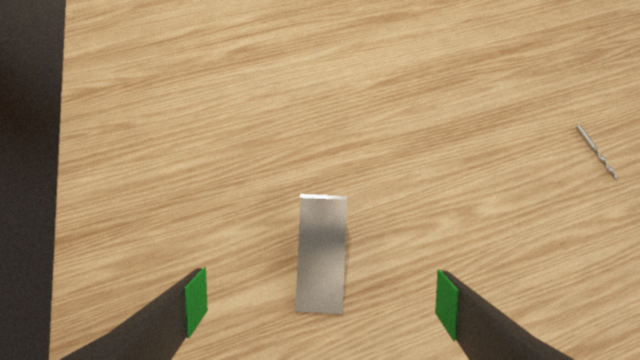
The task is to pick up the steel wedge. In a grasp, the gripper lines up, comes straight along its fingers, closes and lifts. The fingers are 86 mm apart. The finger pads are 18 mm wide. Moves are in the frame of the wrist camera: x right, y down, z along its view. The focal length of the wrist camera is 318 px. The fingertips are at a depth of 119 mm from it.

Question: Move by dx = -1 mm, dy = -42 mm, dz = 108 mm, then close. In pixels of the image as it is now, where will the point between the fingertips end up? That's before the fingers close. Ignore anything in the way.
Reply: (319, 179)

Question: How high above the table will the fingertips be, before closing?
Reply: 40 mm

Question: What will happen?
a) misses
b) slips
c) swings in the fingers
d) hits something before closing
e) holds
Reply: a
